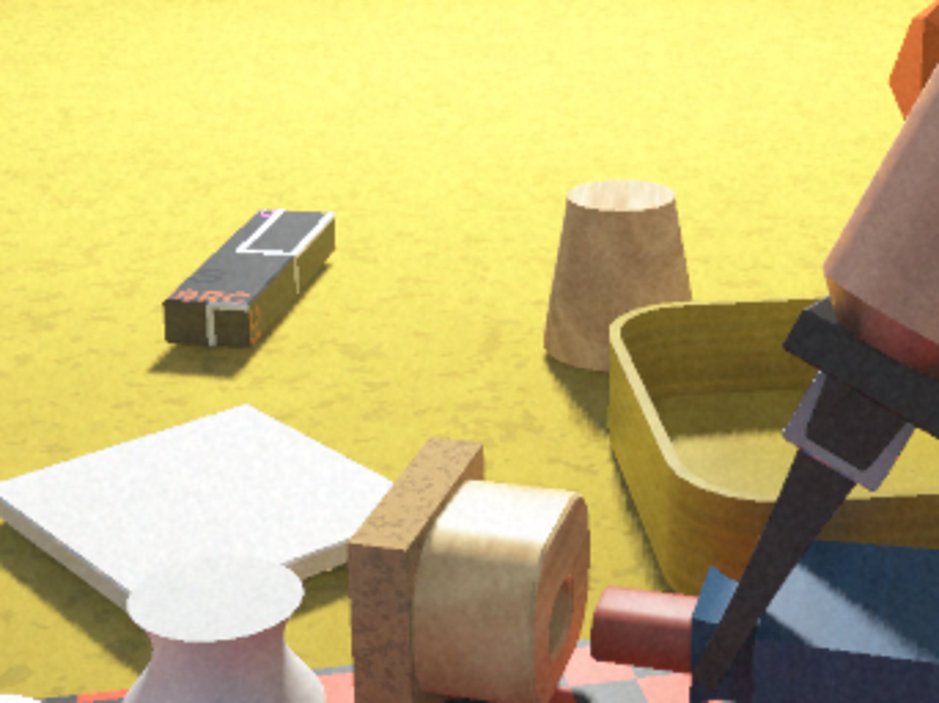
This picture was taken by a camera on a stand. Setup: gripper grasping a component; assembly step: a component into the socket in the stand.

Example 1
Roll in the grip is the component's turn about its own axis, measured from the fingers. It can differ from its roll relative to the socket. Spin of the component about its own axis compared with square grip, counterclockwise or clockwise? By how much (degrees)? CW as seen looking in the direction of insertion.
counterclockwise, 15°
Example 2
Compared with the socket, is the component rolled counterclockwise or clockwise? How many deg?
0°
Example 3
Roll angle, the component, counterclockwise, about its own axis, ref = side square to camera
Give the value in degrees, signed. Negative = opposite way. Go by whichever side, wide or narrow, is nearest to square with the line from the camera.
30
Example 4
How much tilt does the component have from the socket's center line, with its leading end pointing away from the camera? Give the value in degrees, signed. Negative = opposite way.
0
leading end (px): [600, 622]
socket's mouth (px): [561, 616]
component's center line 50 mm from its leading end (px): [906, 664]
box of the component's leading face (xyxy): [589, 587, 609, 658]
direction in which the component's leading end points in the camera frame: [-0.95, -0.07, 0.31]
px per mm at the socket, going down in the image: 6.0
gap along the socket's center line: 7 mm
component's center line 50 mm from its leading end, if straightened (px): [905, 664]
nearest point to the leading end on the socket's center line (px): [600, 622]
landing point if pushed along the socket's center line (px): [561, 617]
